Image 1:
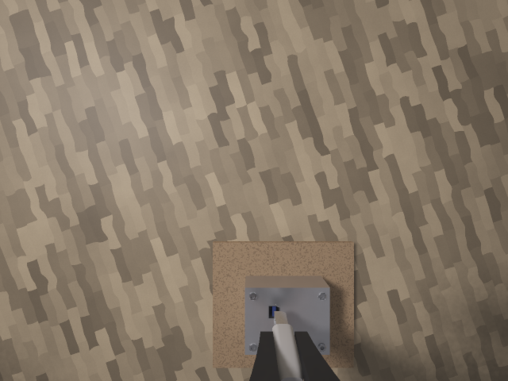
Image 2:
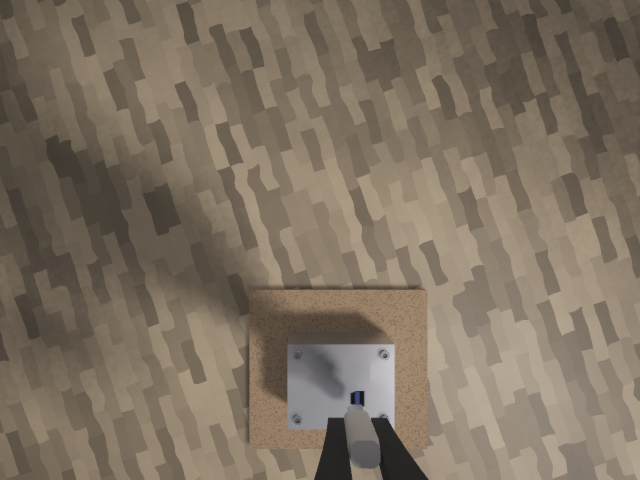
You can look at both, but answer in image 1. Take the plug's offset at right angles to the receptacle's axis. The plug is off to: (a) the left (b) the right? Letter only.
b
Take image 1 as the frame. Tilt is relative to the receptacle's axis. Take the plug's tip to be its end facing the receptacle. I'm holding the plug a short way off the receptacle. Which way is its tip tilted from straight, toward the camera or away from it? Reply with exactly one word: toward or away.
toward
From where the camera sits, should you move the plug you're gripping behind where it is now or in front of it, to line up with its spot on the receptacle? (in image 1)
Behind
